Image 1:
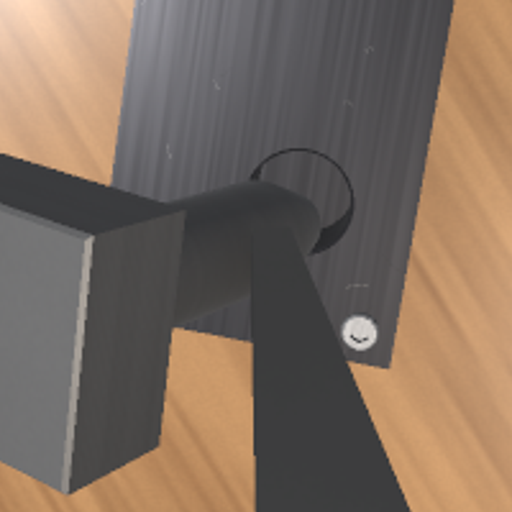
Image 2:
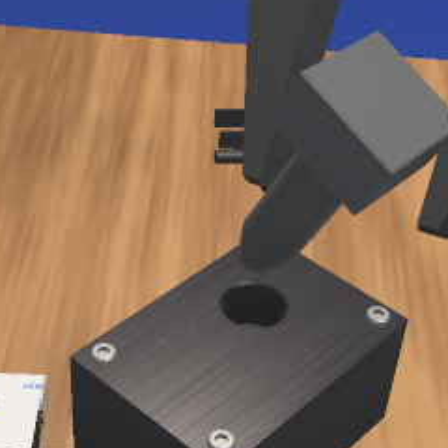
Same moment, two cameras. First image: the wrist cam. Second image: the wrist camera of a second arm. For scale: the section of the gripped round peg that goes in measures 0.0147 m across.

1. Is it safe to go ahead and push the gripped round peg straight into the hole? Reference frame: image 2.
Not yet. Swing the gripped round peg's tail end 21° left and 14° to the far side, pivoting on its tip. Shift the gripped round peg 1 mm right. Then push it straight in.
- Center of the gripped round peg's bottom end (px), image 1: (294, 222)
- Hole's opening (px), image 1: (299, 202)
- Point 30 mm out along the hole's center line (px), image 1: (276, 254)
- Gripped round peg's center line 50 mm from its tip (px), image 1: (50, 304)
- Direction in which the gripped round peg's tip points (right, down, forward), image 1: [0.56, -0.09, 0.82]
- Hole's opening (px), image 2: (253, 304)
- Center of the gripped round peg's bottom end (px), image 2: (255, 256)
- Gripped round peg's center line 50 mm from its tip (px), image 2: (359, 129)
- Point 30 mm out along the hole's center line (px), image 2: (264, 207)
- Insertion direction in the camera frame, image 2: [-0.06, 0.74, 0.66]
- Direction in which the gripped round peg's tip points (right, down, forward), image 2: [-0.40, 0.48, 0.78]
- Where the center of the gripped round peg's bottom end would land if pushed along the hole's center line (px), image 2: (249, 304)
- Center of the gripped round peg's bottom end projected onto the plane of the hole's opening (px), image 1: (304, 198)
